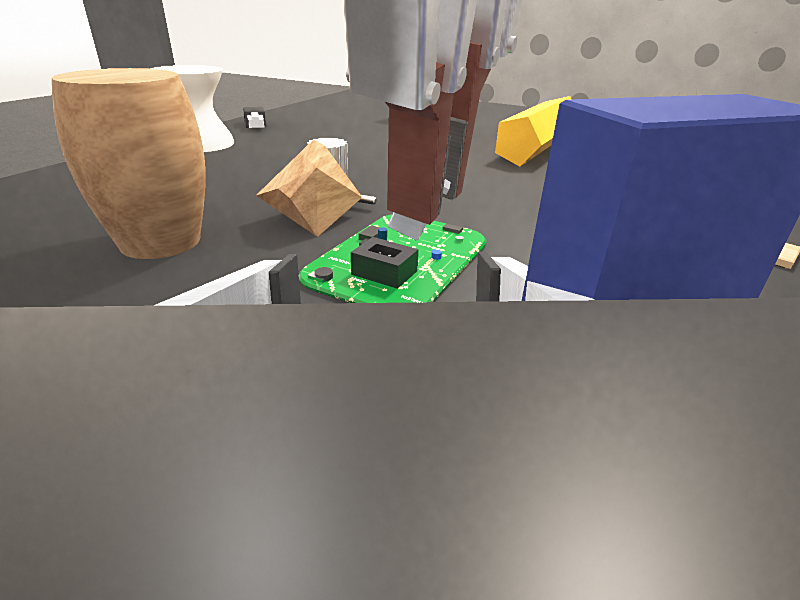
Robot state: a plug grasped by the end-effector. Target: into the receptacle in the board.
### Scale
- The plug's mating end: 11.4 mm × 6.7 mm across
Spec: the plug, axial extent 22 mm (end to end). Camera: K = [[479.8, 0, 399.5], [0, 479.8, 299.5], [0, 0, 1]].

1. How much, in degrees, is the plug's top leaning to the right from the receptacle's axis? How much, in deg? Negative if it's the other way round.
+22.0
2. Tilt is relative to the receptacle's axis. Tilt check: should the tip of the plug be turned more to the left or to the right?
right
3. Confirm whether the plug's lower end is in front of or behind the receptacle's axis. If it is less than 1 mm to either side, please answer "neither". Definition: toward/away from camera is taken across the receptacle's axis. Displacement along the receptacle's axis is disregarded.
In front
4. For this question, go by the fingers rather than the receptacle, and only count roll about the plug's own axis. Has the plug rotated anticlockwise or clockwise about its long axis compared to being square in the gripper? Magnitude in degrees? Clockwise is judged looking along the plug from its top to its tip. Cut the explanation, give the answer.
Anticlockwise, 16.5°
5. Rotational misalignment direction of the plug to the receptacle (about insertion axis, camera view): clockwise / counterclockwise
counterclockwise
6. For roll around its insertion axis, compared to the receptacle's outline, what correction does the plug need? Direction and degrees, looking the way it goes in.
Clockwise 19.9°
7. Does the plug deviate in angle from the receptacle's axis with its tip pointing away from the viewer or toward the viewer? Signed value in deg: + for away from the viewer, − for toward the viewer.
+8.2
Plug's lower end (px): [404, 229]
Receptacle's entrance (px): [384, 250]
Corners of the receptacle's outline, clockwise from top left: [366, 250], [376, 243], [402, 250], [393, 257]
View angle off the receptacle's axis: 63.7°
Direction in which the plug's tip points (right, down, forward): [-0.40, 0.70, 0.59]
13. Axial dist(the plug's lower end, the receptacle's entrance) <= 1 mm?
No
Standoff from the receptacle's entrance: 14.3 mm
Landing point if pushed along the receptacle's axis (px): [402, 266]
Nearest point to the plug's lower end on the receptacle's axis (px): [385, 215]
